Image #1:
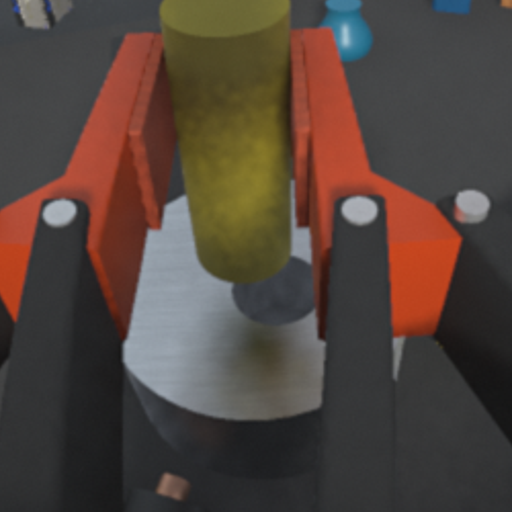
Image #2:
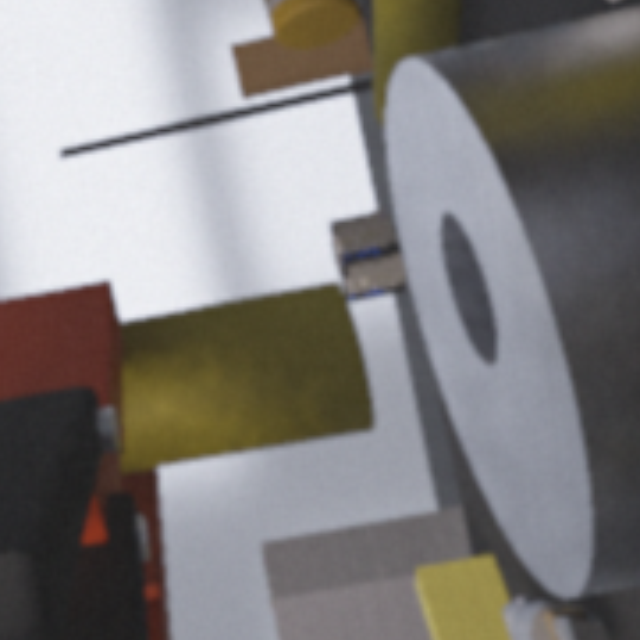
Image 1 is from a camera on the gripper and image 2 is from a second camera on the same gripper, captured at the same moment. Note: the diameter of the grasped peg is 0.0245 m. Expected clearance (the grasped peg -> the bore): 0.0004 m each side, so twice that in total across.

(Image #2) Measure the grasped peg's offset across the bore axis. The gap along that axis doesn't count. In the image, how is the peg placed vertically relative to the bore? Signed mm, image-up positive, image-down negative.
-6.7 mm
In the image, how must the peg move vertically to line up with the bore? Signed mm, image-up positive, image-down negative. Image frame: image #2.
+6.7 mm
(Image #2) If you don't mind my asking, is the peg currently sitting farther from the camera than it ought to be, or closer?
farther
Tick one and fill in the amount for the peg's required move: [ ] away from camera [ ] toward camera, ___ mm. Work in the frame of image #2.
Toward camera, 3.4 mm
